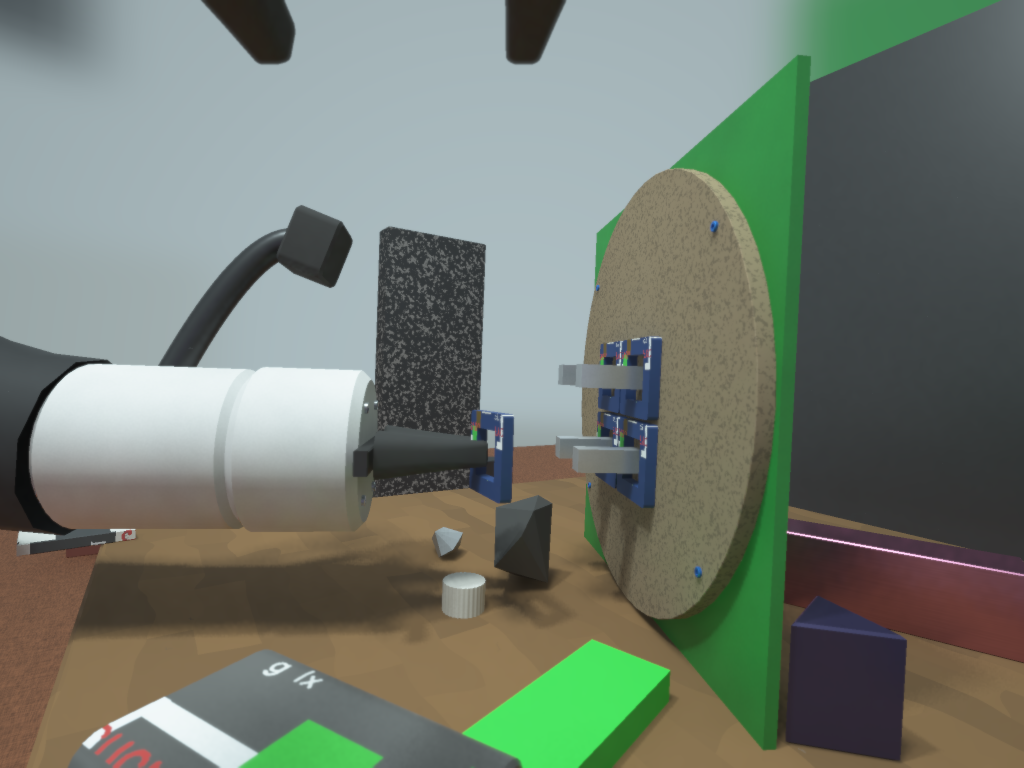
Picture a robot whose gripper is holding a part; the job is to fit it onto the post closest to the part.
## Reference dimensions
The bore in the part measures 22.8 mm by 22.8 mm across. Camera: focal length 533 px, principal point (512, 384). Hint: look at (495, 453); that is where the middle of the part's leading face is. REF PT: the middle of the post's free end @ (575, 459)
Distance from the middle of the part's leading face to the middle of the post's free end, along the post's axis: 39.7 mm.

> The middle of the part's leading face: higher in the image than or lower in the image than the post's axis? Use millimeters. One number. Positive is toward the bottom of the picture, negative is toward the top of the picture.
-1.9
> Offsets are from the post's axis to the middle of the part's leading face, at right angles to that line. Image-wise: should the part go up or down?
Down
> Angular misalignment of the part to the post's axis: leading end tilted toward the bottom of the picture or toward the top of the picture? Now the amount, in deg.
up, 2°
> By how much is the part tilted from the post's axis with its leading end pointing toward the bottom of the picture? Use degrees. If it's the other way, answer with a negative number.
-2
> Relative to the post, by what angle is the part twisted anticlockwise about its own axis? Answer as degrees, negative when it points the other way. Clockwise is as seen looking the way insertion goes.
2
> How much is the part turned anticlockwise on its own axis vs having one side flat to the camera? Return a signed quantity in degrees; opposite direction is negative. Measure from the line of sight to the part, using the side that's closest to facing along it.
-8
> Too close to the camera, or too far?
Too close.
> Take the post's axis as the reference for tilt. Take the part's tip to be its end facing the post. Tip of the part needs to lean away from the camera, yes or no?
No
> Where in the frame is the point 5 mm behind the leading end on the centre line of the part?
(486, 453)
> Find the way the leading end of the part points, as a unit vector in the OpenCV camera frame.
[0.91, 0.03, 0.41]
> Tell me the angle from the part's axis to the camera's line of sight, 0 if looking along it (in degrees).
67°
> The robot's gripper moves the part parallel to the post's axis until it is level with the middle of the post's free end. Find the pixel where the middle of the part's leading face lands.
(578, 455)
